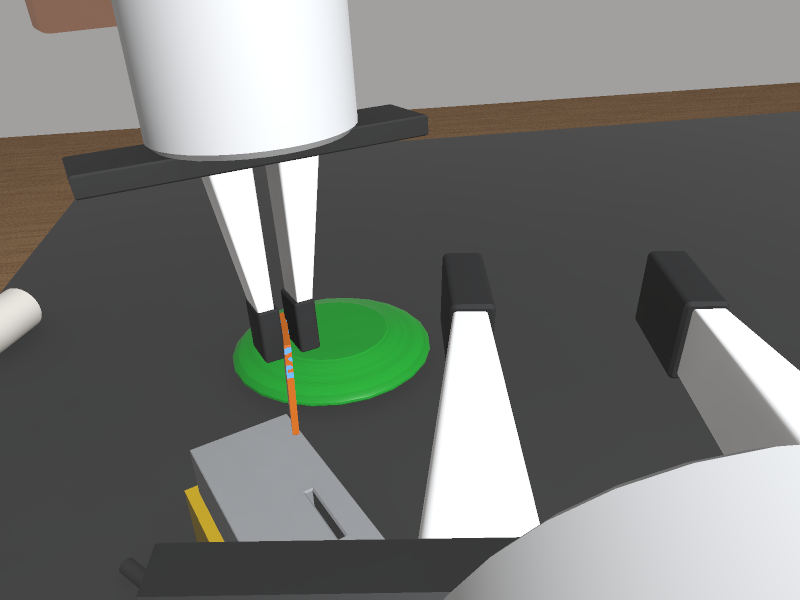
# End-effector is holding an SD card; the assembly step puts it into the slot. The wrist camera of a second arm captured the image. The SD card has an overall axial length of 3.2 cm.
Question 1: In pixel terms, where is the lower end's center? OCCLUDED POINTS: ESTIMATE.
x=293, y=414

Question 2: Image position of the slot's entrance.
x=324, y=512

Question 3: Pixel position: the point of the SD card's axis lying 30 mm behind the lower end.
x=285, y=333

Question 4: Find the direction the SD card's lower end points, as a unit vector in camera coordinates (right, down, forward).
[0.02, 0.91, 0.41]

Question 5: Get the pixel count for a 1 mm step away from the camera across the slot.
2.2

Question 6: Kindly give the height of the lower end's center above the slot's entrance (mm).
29.3 mm

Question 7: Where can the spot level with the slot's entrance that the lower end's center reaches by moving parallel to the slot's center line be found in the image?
x=302, y=481

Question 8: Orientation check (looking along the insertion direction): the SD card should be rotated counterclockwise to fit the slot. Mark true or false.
True

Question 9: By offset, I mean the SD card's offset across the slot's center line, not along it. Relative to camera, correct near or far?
Near

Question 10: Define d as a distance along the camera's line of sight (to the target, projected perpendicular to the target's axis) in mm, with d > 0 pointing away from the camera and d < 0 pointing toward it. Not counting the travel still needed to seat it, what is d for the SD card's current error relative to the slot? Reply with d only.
16.7

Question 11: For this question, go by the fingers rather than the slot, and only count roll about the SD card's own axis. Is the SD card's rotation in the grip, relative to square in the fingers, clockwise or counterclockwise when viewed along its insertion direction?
Clockwise

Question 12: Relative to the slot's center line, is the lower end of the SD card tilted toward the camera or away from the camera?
Toward

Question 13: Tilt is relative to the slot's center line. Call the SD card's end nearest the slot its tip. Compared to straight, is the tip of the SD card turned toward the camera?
Yes

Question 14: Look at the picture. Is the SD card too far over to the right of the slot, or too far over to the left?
left

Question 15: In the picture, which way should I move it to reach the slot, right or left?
right
